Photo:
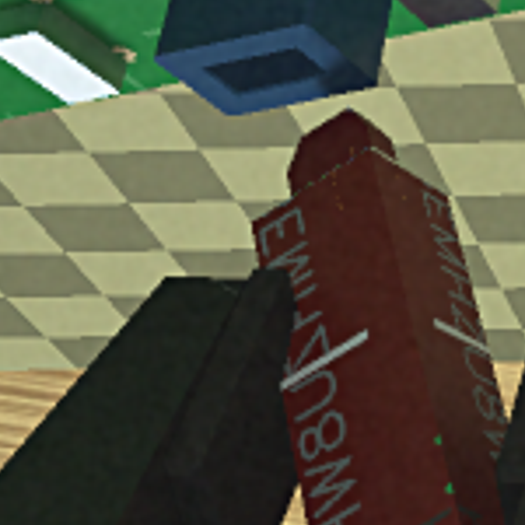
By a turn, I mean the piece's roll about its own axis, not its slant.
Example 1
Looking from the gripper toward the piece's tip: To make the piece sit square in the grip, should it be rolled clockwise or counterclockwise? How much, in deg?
Clockwise, 22°

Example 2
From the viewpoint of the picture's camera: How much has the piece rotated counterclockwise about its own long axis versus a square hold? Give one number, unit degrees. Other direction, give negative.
22
